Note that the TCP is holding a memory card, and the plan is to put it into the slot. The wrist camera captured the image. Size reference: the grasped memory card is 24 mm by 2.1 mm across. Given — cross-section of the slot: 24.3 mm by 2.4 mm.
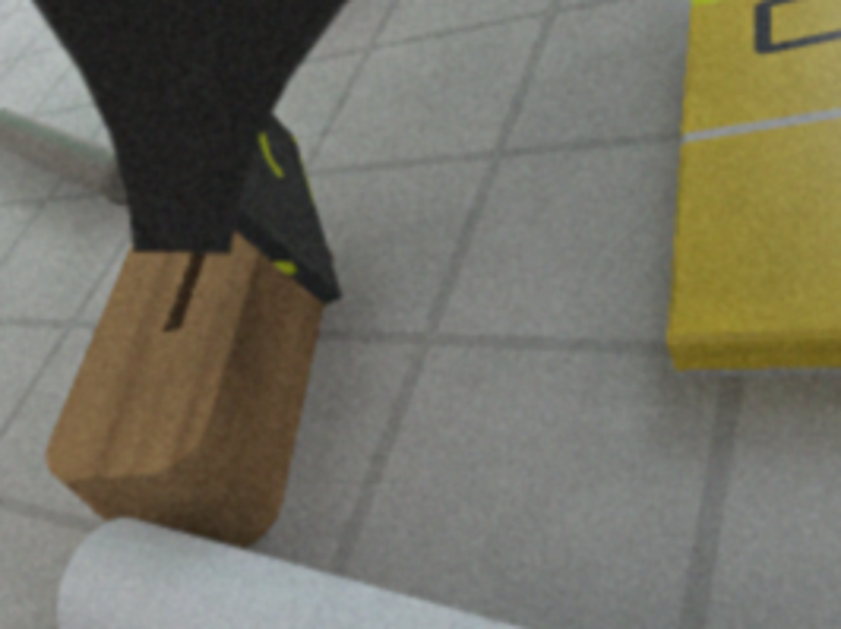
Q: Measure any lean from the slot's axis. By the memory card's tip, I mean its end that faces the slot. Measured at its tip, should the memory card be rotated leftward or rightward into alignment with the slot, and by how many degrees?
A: Leftward, 11°

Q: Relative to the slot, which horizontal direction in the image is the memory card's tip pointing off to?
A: Right

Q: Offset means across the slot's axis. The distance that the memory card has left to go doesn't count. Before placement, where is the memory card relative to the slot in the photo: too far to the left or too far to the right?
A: It's too far to the right.

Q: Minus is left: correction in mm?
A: -13.8 mm

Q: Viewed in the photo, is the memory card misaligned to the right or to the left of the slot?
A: Right

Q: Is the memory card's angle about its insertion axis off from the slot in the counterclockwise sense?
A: Yes.

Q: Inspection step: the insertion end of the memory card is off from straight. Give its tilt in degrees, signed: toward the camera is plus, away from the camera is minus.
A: -11°

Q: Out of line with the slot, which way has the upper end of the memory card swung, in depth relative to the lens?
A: Toward the lens

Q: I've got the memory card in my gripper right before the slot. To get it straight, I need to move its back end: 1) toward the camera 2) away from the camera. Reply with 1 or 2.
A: 2

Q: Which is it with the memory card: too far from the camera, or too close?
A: Too close to the camera, 13.1 mm.

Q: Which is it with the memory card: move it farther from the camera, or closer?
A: Move it farther from the camera, 13.1 mm.

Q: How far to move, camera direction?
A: 13.1 mm away from the camera.
